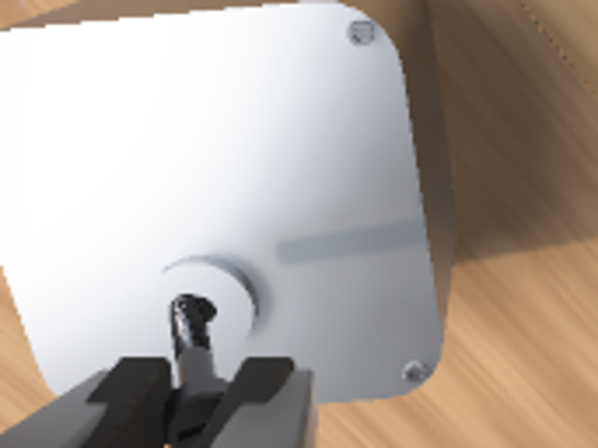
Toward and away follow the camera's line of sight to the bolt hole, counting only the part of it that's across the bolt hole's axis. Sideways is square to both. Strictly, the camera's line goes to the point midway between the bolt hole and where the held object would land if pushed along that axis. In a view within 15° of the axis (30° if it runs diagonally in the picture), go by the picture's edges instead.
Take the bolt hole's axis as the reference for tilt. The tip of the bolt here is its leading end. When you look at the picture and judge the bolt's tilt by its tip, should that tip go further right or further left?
The tip should go further right.

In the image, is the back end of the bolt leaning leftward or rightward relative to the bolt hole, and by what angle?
Rightward, 19°

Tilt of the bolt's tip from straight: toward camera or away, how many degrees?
Away, 16°

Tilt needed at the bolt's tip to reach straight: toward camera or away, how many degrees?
Toward, 16°

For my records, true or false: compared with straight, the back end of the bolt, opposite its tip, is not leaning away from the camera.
True

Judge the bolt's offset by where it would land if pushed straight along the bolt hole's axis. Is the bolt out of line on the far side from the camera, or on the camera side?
On the camera side, 6.3 mm.
